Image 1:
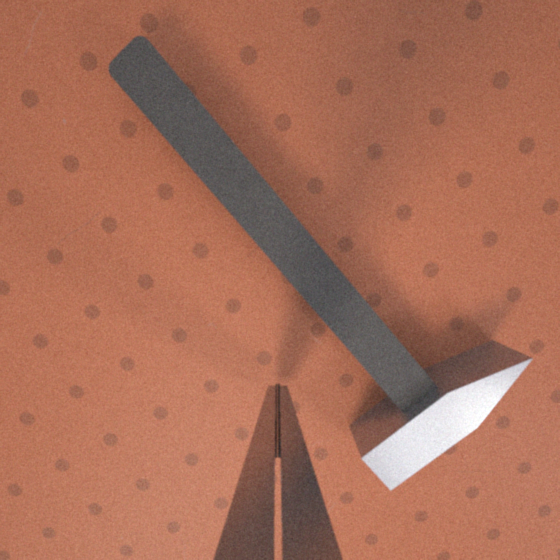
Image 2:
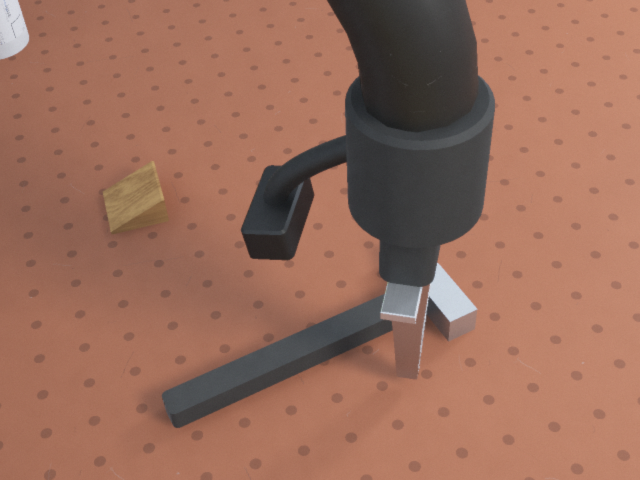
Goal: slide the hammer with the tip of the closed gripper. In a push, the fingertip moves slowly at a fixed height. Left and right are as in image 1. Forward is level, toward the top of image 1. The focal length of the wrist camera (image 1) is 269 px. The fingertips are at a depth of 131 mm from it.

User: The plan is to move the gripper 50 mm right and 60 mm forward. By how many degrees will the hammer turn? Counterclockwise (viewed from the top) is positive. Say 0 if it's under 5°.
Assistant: -33
